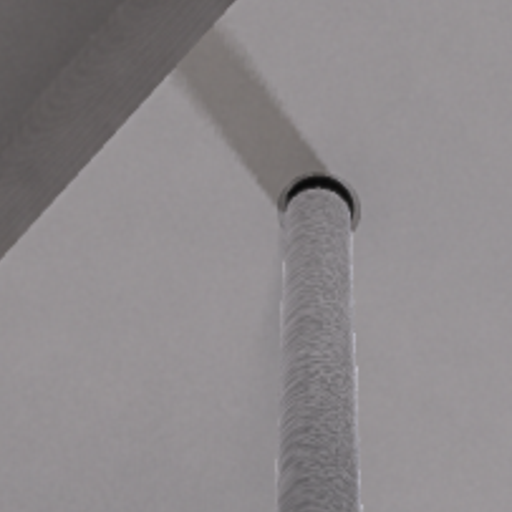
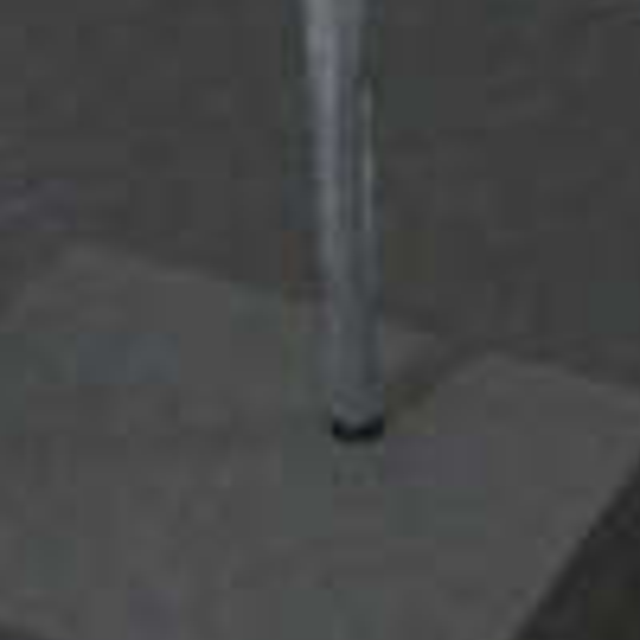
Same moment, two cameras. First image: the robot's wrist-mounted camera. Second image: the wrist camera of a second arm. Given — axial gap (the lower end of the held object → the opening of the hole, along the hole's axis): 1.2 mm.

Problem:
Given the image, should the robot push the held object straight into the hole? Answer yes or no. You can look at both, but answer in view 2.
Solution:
Yes. It's lined up and straight, so slide it straight in.
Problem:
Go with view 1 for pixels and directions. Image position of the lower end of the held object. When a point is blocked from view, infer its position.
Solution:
(317, 216)
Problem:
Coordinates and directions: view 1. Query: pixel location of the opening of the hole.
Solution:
(318, 210)
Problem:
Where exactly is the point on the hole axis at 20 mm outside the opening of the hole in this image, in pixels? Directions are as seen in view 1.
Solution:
(309, 331)
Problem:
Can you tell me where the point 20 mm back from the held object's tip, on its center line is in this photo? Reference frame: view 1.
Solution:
(317, 339)
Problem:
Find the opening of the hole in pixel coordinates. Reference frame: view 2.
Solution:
(358, 423)
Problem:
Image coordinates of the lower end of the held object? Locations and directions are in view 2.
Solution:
(358, 412)
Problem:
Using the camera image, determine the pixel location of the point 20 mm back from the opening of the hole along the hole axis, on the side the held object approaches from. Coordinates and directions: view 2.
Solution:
(345, 244)
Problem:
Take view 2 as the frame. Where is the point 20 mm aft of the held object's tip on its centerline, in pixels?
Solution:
(346, 236)
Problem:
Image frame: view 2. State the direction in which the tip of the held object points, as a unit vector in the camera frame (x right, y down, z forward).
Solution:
[0.04, 0.75, 0.66]
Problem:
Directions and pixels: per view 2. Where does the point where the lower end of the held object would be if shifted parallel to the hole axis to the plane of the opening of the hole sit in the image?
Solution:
(358, 423)
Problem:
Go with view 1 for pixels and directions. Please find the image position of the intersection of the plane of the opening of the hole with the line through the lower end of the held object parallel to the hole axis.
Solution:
(318, 209)
